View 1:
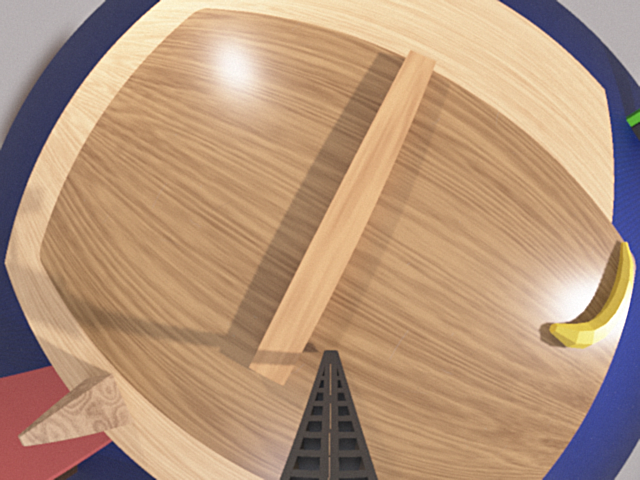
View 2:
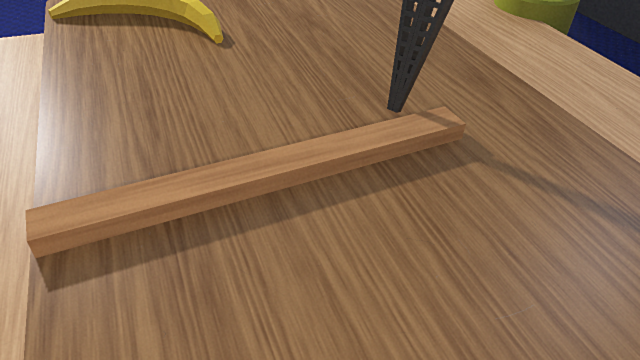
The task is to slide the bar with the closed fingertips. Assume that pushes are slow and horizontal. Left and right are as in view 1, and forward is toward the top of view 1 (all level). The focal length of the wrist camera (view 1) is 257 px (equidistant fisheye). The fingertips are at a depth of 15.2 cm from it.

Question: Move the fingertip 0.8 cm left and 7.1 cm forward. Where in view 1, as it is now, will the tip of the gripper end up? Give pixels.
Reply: (318, 243)

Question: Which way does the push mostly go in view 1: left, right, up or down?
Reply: up

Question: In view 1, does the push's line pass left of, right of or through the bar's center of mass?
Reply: Left of it

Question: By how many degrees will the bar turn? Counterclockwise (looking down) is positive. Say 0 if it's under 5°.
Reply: -11
